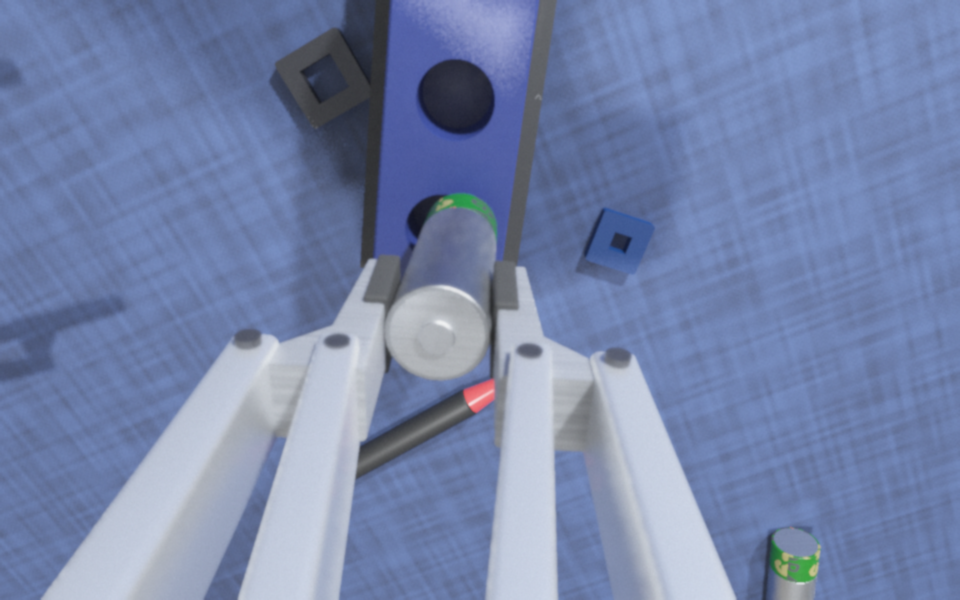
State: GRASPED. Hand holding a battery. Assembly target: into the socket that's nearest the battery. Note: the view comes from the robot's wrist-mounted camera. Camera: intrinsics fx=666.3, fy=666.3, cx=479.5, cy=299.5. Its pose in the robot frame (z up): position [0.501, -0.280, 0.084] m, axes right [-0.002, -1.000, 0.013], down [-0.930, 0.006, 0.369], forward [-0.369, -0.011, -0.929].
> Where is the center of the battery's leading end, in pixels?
(461, 227)
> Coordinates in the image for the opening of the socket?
(441, 230)
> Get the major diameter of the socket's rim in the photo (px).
74 px
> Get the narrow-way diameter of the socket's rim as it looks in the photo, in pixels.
71 px
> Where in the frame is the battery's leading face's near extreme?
(465, 193)
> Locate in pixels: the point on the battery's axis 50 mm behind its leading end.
(446, 295)
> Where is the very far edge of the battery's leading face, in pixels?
(457, 261)
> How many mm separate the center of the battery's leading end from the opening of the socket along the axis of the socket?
6.3 mm
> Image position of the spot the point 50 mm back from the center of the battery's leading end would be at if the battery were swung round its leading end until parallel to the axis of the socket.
(458, 287)
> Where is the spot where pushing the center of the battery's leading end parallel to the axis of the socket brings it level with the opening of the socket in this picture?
(461, 222)
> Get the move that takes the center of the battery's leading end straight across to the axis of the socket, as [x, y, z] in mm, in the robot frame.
[-2.6, 6.0, 0.0]
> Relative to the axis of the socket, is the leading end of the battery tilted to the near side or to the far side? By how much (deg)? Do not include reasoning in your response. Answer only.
near side, 2°
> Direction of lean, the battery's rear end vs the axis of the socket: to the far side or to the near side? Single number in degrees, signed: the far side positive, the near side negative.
2
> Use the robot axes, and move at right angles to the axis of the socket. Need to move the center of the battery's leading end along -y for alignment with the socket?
no
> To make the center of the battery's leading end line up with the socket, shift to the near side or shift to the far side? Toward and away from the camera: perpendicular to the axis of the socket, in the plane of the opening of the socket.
far side
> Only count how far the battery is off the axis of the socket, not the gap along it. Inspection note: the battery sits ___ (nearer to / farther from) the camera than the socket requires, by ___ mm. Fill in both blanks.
Nearer to, 3.3 mm
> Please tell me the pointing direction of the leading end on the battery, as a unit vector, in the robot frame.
[0.04, -0.06, -1.00]
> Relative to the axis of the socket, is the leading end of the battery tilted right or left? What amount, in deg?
right, 3°
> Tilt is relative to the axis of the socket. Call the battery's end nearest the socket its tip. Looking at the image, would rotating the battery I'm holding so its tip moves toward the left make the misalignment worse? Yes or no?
No
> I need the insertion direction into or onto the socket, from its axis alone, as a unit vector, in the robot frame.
[0.00, 0.00, -1.00]
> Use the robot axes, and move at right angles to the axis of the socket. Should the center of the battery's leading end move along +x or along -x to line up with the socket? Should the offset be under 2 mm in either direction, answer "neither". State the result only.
-x
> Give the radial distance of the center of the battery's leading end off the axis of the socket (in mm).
6.5 mm
